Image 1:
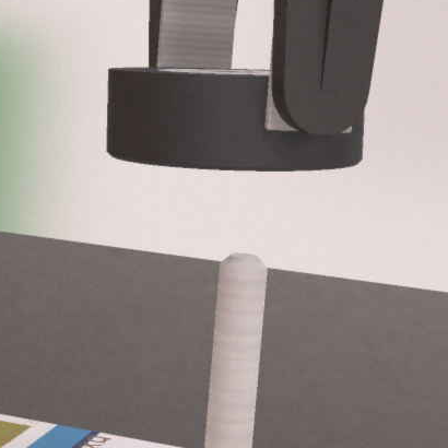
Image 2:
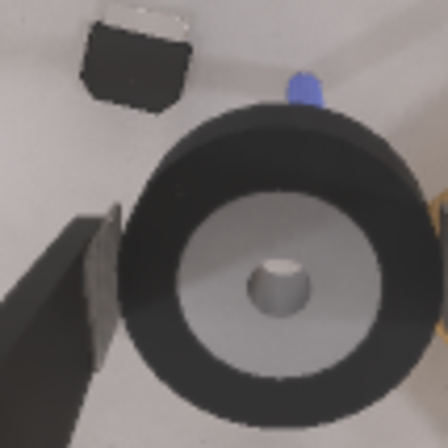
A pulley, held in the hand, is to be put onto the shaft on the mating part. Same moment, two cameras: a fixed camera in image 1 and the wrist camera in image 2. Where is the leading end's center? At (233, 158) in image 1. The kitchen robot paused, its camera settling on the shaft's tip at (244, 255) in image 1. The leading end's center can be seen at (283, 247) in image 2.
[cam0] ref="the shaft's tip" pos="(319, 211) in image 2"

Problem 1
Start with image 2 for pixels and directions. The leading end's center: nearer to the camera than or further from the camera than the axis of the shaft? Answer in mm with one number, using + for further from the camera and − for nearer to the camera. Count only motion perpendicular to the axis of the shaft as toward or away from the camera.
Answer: 0.4

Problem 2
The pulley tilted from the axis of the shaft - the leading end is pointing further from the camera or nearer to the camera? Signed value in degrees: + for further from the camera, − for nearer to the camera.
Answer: -2

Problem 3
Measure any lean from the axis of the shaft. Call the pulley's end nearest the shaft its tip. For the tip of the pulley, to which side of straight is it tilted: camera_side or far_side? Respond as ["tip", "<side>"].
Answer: ["tip", "camera_side"]

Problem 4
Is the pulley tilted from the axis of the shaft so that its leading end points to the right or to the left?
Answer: Right

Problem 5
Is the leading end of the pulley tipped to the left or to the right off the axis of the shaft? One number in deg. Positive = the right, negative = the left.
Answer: 2
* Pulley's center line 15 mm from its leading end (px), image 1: (235, 84)
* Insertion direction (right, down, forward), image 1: [-0.07, 0.99, 0.12]
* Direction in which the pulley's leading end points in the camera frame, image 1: [-0.03, 0.99, 0.10]
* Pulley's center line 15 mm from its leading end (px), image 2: (279, 282)
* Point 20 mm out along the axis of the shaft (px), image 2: (323, 245)
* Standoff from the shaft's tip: 18.8 mm
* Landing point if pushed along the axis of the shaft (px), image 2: (282, 215)
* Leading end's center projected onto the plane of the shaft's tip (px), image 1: (225, 248)
